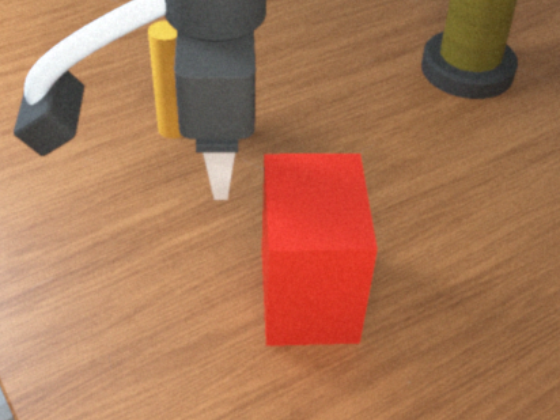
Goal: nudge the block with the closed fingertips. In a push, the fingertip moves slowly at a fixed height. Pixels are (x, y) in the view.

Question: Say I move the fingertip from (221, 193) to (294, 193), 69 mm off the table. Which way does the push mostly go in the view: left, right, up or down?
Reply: right

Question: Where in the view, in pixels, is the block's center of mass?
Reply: (312, 250)

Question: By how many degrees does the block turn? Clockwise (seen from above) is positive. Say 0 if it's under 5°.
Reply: 22
